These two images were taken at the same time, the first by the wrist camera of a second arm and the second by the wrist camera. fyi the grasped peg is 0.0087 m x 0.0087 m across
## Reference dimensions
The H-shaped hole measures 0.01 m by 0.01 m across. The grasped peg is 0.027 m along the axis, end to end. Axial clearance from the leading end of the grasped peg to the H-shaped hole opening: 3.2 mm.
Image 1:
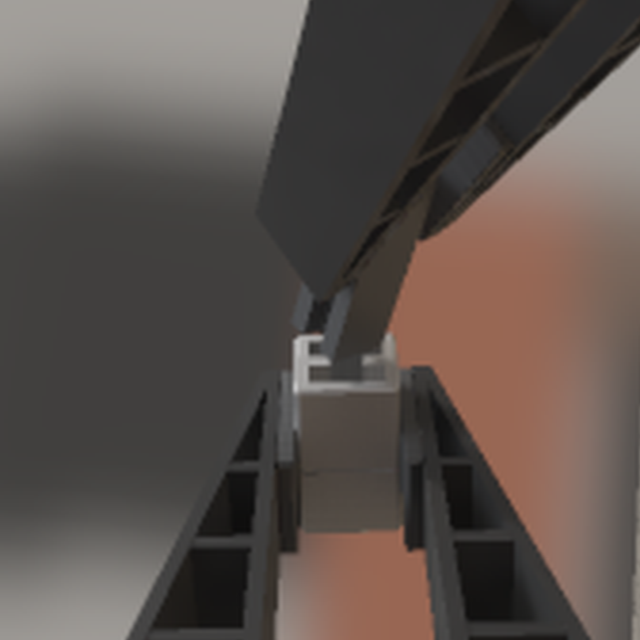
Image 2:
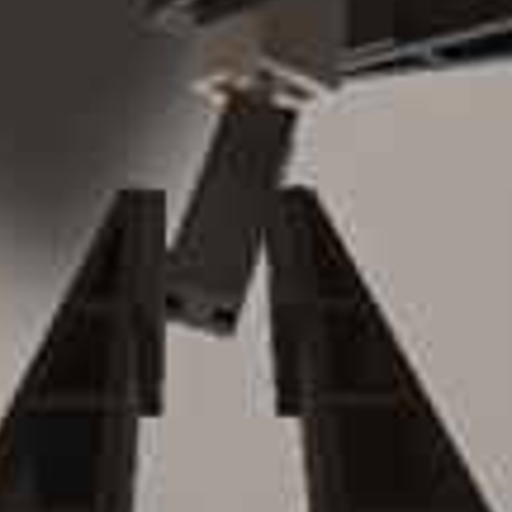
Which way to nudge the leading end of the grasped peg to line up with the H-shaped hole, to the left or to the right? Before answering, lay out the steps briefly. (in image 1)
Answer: Leading end at (336, 335), H-shaped hole at (346, 360)
Gap along the axis ≈ 3.2 mm
Pushed straight in, it lands at (336, 355)
Its miss has a component of 9.4 px to the left
Scale that way ≈ 7.53 px/mm
Offset = 9.4 / 7.53 = 1.2 mm
Answer: right

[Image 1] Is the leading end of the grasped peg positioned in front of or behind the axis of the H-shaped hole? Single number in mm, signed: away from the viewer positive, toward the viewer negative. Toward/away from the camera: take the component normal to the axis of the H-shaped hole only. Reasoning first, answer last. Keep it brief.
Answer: Image 1: leading end at (336, 335), H-shaped hole at (346, 360)
Image 2: leading end at (262, 121), H-shaped hole at (263, 91)
Let g be the gap along the axis, d the offset away from image 1's camera, and s the offset to the right in image 1
s ≈ -1.2 mm
In image 1 it looks 3.3 mm out along the axis: 0.83 g + 0.56 d = 3.3
In image 2 it looks 0.3 mm across the axis (right is positive): -0.61 d - 0.79 s = 0.3
Solving: g = 3.3 mm, d = 1.1 mm
Answer: 1.1

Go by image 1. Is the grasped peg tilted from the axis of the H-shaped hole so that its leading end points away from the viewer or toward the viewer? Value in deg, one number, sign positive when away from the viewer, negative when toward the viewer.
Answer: 3

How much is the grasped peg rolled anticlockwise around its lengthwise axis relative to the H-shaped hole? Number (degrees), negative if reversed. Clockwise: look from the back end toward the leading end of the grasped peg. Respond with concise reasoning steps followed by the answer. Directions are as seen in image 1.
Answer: Across its leading end, its midline runs from (316, 316) to (356, 355)
Matched to the H-shaped hole, that would run from (336, 316) to (336, 355)
So it's rolled about 39° anticlockwise
Answer: 39

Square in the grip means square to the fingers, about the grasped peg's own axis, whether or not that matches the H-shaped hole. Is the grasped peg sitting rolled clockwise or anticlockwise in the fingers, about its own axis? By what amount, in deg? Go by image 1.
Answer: clockwise, 3°
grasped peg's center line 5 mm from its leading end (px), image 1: (345, 305)
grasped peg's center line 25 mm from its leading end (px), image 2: (202, 293)
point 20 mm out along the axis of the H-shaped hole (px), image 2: (246, 247)
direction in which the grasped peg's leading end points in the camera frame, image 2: [0.31, -0.72, 0.63]
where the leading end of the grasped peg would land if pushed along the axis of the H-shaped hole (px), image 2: (265, 97)

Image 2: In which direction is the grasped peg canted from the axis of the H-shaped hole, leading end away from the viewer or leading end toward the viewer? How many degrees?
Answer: away, 12°

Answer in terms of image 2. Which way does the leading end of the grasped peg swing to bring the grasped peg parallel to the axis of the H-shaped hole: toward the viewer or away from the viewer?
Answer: toward
